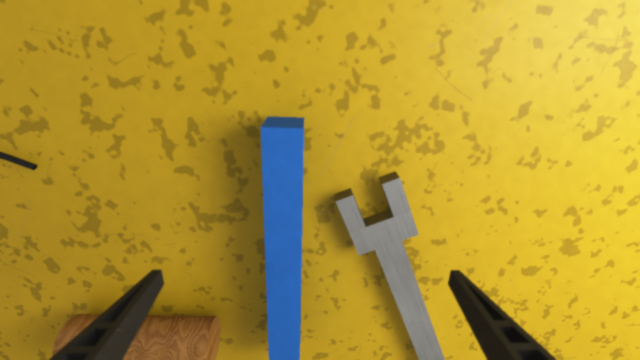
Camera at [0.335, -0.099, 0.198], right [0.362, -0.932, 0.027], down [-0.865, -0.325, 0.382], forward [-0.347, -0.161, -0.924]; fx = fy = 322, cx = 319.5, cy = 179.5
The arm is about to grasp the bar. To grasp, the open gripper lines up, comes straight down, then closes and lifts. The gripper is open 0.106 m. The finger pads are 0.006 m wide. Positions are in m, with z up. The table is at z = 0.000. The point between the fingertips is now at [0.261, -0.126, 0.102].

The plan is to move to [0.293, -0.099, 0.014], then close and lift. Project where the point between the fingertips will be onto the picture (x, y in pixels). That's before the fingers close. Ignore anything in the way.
[284, 120]

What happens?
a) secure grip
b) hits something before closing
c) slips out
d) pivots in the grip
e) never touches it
a
